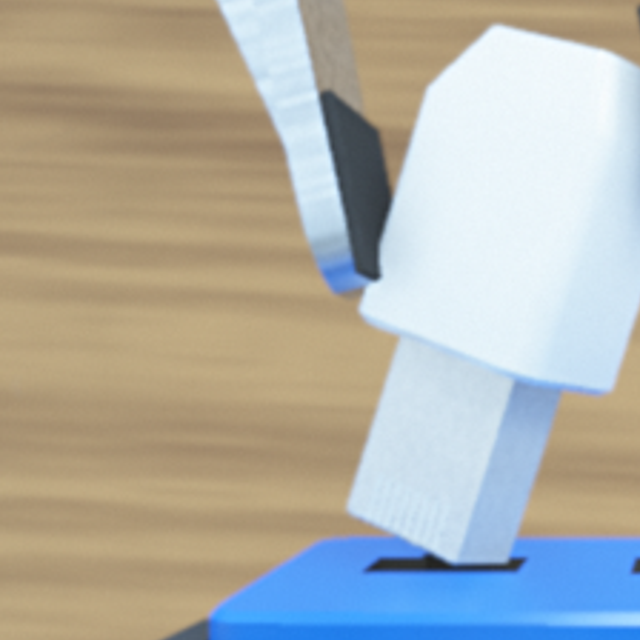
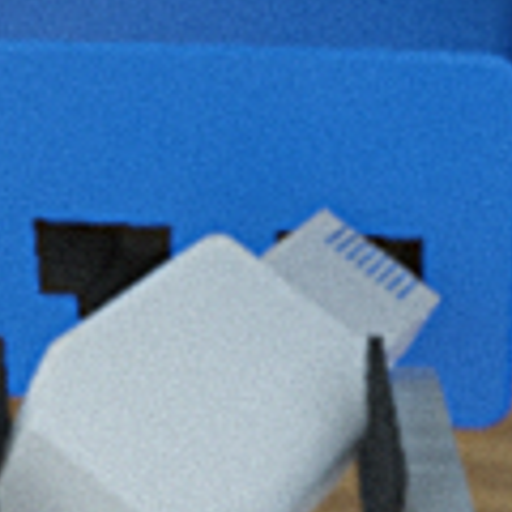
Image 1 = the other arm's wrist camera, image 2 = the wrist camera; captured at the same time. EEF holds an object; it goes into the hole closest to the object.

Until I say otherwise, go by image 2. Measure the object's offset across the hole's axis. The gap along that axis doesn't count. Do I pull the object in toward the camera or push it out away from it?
Push it out away from the camera, 1 mm.
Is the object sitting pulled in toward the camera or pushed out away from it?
Pulled in toward the camera, 1 mm.
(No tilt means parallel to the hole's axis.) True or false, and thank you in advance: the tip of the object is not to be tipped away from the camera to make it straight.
False
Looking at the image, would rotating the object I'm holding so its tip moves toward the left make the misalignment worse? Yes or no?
No
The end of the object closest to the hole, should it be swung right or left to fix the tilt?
It should be swung left.
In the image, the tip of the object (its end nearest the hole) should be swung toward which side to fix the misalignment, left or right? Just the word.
left
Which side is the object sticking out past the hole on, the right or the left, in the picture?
right
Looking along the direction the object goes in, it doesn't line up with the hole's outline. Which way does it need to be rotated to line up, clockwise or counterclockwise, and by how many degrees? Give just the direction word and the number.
counterclockwise 29.3
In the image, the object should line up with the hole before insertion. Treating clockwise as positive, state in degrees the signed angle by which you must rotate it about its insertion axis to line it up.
-29.3°
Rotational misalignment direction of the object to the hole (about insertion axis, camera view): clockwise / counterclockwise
clockwise
